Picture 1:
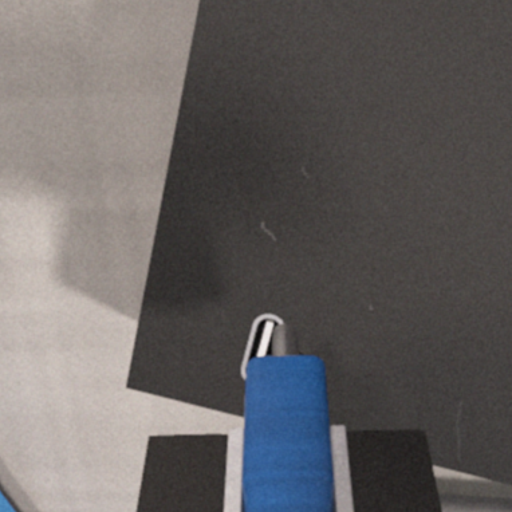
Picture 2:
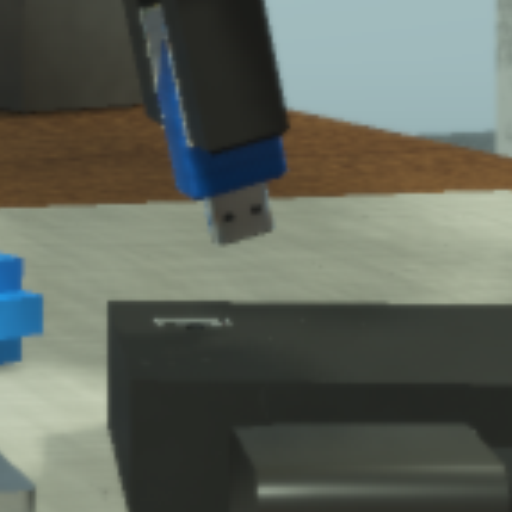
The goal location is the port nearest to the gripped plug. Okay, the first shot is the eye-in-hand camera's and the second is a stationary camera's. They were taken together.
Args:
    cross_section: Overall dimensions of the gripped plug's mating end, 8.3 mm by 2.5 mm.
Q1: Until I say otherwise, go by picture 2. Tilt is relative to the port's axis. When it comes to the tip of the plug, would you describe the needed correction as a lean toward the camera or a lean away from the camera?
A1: Toward
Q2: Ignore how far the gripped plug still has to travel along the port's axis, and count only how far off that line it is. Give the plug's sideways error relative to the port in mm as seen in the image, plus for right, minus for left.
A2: +6.3 mm
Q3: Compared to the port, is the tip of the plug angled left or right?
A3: Right.
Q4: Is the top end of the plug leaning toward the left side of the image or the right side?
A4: Left side
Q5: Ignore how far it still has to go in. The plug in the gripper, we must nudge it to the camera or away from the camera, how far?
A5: Away from the camera, 1.3 mm.
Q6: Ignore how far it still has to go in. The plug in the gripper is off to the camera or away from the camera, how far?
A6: To the camera, 1.3 mm.
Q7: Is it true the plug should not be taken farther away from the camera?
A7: No
